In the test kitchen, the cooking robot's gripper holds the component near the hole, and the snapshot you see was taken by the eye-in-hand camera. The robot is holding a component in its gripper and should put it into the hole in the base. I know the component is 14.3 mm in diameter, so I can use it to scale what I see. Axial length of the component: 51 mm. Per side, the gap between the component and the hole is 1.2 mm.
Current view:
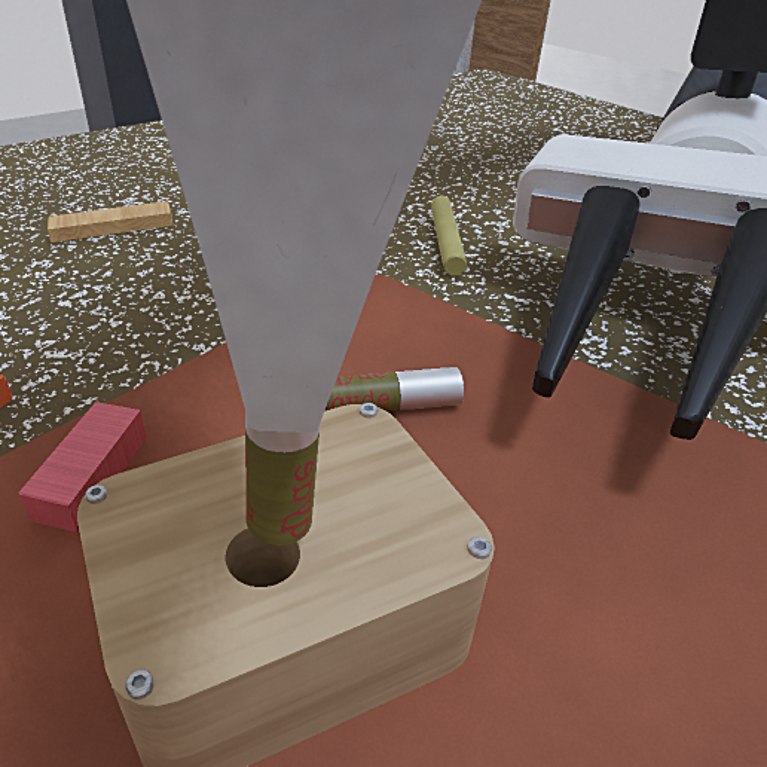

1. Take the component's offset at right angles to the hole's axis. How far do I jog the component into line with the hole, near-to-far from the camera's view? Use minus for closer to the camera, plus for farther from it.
-2 mm
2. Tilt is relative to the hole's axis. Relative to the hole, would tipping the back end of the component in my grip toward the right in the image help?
No
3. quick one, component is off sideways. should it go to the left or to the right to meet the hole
to the left
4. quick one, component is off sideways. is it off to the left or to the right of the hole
to the right
